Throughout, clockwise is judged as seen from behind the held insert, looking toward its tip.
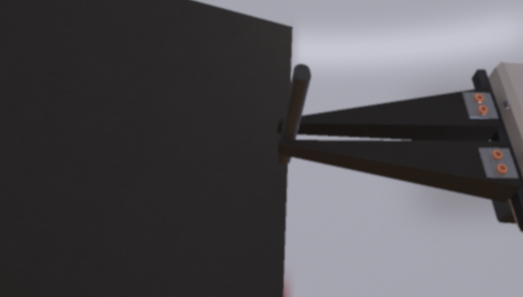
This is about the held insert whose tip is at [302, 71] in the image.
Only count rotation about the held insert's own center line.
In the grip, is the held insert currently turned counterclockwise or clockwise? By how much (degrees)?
5 deg clockwise

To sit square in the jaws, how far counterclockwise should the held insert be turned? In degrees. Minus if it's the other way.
5
